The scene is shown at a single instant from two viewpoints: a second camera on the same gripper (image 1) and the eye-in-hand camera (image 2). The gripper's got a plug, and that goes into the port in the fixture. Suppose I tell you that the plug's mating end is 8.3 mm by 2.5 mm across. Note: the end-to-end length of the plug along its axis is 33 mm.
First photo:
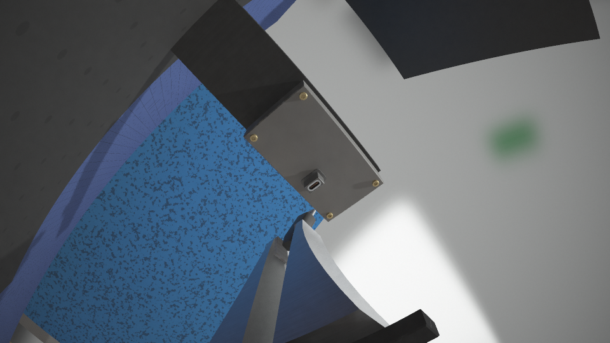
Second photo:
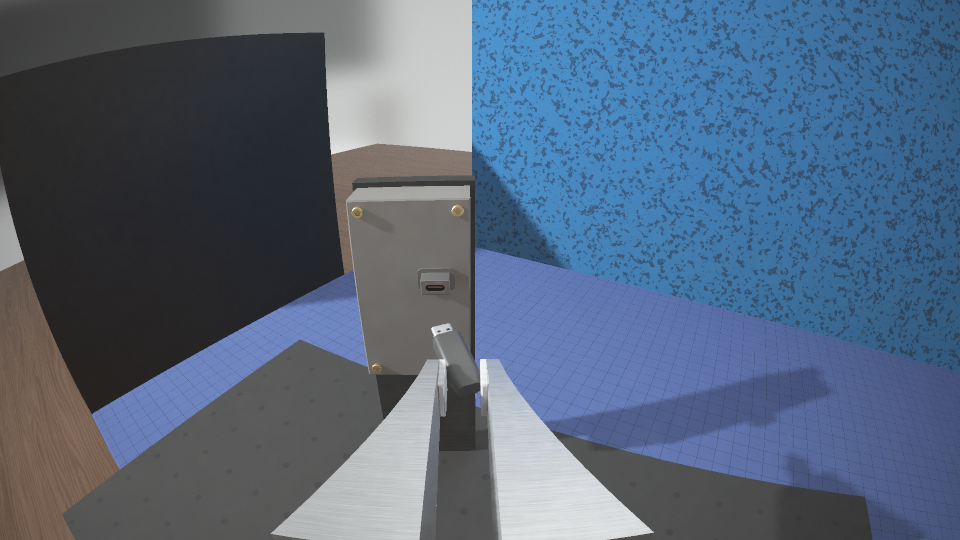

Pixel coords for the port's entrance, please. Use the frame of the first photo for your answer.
[314, 185]
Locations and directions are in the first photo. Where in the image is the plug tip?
[310, 212]
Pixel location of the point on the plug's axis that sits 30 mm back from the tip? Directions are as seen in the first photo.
[291, 243]
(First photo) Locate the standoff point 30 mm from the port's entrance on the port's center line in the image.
[317, 208]
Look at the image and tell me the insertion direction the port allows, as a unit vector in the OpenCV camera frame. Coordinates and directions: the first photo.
[-0.03, -0.44, 0.90]
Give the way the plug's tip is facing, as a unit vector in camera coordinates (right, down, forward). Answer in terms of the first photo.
[0.37, -0.46, 0.81]
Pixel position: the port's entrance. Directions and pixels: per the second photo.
[435, 287]
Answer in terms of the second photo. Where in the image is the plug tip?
[440, 326]
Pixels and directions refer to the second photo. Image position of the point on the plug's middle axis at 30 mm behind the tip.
[467, 384]
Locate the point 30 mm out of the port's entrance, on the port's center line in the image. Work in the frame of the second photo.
[430, 323]
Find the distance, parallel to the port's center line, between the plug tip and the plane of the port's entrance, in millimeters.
30.8 mm
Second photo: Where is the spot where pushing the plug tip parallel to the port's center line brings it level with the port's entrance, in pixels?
[444, 290]
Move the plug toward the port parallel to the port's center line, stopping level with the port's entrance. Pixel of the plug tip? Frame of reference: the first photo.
[308, 187]
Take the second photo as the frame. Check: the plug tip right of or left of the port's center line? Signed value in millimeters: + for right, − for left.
4.3
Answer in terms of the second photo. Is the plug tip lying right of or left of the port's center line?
Right
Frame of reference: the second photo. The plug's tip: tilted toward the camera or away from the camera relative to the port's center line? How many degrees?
Toward, 10°
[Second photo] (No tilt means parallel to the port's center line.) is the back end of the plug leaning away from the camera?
yes
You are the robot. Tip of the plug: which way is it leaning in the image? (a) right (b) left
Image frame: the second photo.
b
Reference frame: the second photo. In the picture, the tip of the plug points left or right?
left
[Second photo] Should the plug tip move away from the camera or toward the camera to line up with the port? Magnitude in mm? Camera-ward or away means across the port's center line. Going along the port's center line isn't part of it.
Toward, 0.6 mm
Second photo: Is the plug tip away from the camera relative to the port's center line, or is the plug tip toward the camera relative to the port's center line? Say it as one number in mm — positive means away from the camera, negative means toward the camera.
0.6
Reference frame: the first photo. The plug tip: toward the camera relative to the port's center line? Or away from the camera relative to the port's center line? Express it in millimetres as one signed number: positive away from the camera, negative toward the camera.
1.3
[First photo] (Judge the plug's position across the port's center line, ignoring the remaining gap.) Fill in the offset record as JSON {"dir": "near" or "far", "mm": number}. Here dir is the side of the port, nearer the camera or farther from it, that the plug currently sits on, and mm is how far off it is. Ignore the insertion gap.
{"dir": "far", "mm": 1.3}
